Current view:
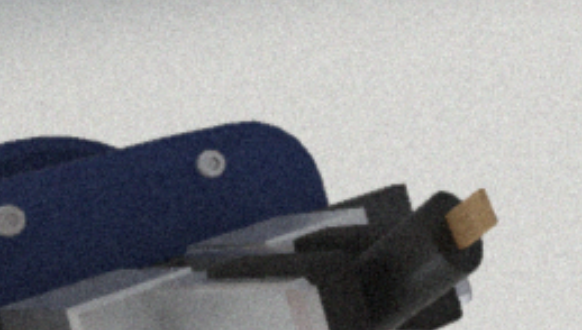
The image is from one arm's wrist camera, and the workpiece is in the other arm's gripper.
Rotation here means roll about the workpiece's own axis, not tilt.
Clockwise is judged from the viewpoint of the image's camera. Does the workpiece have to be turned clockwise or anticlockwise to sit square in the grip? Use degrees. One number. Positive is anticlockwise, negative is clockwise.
+5
